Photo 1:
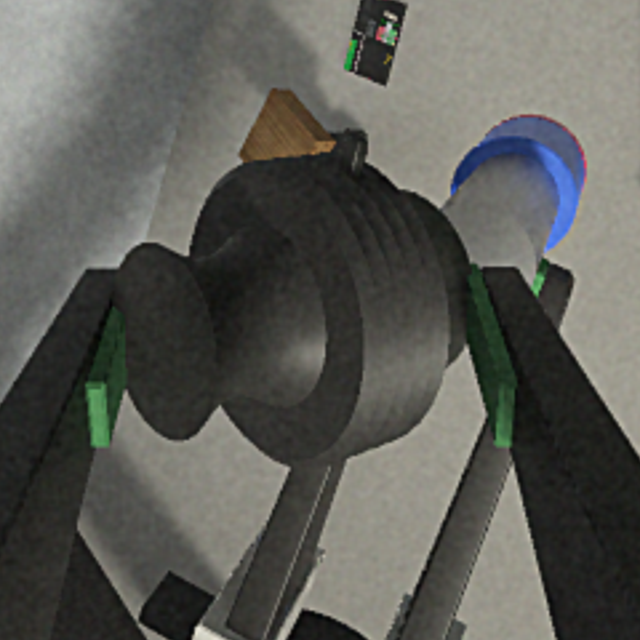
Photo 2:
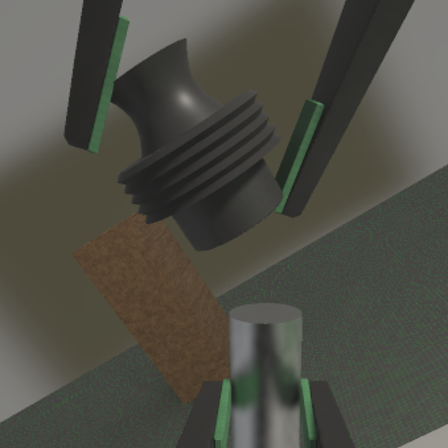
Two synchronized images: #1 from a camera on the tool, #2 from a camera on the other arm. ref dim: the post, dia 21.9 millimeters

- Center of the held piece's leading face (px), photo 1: (404, 281)
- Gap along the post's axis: 27 mm
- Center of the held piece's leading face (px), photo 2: (238, 221)
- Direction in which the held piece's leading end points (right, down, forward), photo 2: [0.50, 0.77, 0.40]
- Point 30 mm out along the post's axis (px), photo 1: (445, 310)
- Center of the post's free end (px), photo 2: (265, 312)
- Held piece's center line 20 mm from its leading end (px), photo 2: (199, 158)
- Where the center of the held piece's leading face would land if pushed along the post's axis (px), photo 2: (239, 312)
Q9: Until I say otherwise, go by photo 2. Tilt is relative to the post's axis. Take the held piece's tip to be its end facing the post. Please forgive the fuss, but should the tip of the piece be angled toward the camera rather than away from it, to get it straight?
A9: Yes
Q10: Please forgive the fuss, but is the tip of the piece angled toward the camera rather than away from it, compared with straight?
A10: No
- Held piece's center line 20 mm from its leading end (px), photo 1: (308, 304)
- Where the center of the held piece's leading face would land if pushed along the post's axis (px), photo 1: (436, 241)
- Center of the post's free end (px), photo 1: (474, 261)
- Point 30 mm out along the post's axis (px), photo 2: (265, 211)
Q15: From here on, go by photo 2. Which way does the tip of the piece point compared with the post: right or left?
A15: Right
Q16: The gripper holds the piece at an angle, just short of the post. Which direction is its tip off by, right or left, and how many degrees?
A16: Right, 30 degrees
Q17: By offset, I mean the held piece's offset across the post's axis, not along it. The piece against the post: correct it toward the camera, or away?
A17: toward the camera
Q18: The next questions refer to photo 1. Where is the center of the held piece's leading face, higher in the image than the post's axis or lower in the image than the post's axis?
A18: Higher
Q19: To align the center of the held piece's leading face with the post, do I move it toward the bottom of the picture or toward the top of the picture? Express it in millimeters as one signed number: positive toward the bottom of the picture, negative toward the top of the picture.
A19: 3
